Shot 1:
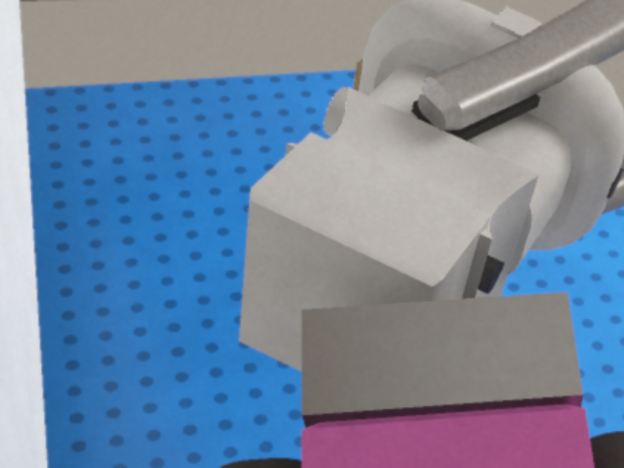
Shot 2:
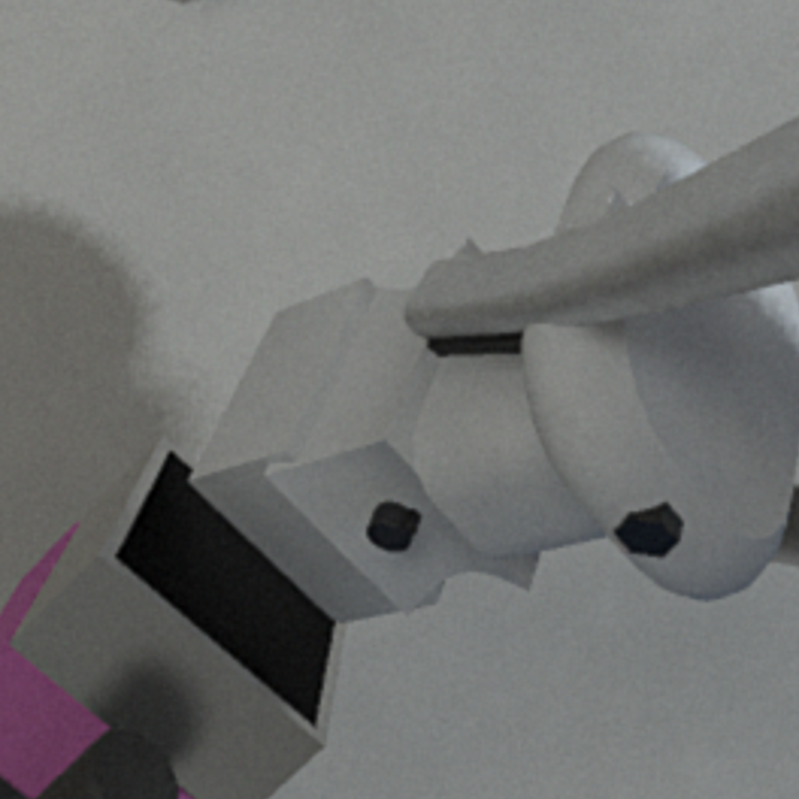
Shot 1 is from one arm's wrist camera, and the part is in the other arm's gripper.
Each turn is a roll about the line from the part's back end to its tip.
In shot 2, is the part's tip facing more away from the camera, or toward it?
away
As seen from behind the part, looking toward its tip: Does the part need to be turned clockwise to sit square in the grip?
no
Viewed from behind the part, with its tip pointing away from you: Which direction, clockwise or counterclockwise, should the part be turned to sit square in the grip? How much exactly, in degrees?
3° counterclockwise
